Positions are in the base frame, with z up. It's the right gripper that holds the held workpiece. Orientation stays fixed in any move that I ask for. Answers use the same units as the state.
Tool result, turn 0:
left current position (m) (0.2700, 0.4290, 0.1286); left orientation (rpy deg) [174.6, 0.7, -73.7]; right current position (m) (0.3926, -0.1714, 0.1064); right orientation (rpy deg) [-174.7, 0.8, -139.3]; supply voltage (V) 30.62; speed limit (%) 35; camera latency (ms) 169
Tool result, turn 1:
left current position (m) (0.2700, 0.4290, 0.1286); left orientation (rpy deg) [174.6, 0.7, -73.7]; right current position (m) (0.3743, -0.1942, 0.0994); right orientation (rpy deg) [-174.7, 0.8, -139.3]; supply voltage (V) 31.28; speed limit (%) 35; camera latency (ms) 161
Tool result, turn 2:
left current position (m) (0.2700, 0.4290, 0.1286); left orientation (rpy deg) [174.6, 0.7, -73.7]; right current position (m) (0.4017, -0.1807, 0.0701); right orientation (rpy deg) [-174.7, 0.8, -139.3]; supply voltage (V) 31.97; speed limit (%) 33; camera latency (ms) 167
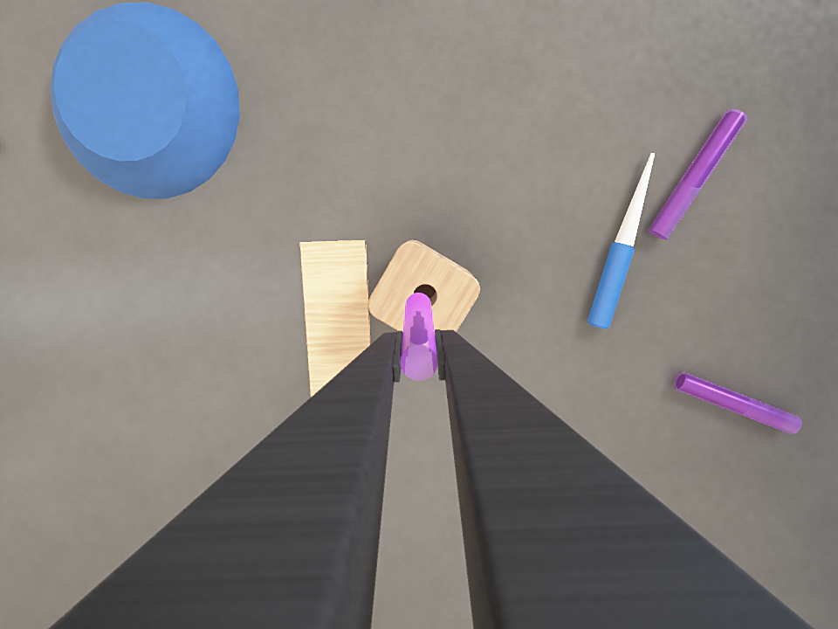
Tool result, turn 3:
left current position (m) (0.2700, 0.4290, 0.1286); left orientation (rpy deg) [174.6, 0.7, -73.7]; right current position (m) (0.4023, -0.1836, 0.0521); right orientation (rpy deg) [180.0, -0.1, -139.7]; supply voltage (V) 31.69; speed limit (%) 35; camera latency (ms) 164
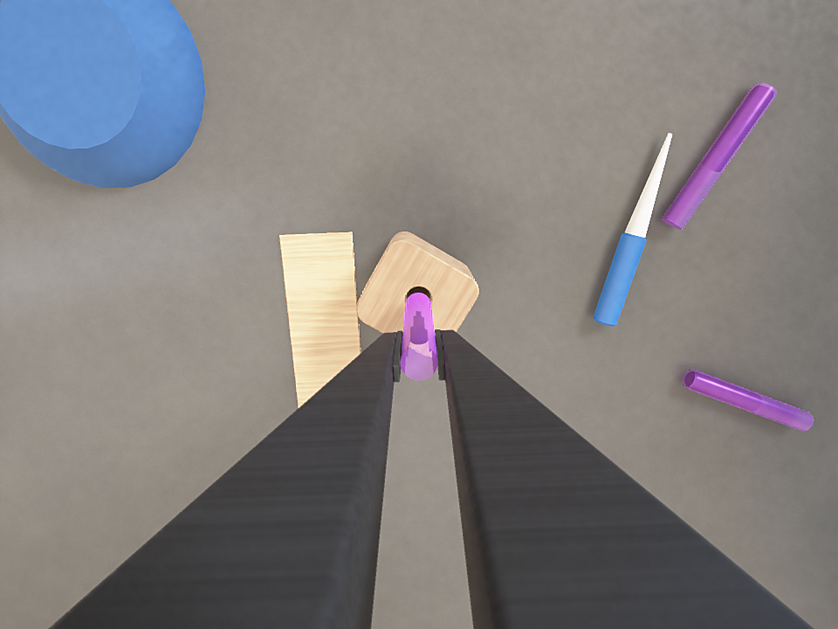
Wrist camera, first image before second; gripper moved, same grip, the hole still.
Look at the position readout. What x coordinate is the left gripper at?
0.2700
